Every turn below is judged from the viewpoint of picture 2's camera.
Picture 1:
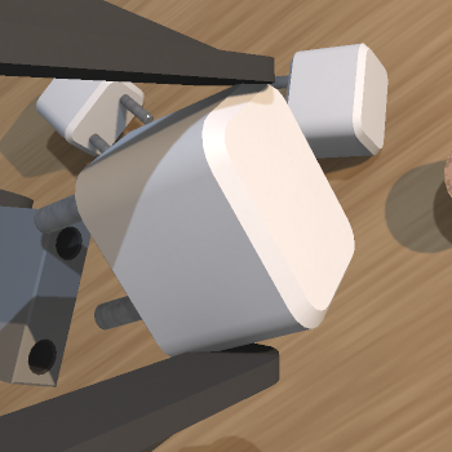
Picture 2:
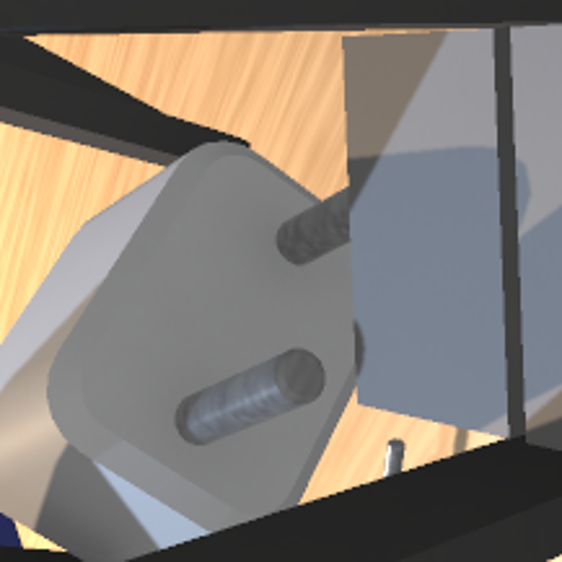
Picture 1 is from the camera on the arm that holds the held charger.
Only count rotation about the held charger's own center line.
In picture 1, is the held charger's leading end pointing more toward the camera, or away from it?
Away

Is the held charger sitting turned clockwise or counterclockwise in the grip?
Clockwise

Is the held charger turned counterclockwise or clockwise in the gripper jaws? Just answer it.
Clockwise
